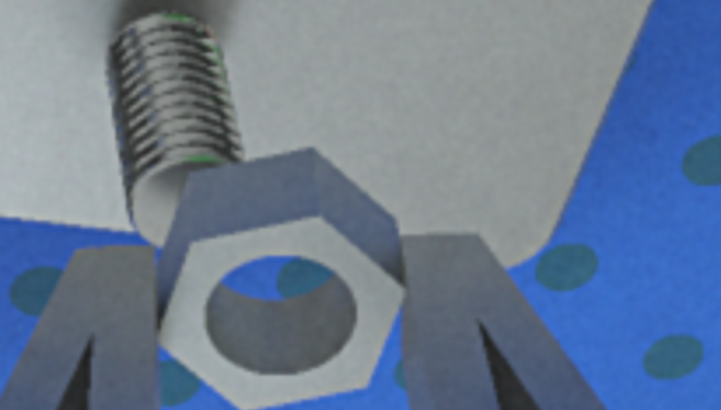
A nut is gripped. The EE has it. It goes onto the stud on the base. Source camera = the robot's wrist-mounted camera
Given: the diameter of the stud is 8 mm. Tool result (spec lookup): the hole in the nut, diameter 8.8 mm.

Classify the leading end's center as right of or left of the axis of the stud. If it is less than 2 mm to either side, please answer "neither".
Right
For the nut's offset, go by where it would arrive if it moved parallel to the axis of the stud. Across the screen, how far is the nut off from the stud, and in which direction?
4.6 mm to the right
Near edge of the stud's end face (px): (180, 159)
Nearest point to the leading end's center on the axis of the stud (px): (200, 256)
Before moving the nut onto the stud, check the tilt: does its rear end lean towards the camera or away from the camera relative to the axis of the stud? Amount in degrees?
Towards, 5 degrees
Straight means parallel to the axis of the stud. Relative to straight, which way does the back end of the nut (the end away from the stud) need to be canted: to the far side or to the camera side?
Far side
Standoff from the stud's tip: 4.4 mm
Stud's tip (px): (191, 206)
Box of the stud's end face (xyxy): [129, 157, 252, 253]
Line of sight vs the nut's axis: 38 degrees
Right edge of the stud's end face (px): (252, 193)
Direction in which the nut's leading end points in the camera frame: [-0.02, -0.46, 0.89]
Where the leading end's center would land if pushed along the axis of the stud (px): (264, 192)
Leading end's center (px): (275, 241)
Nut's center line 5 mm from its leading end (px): (279, 295)
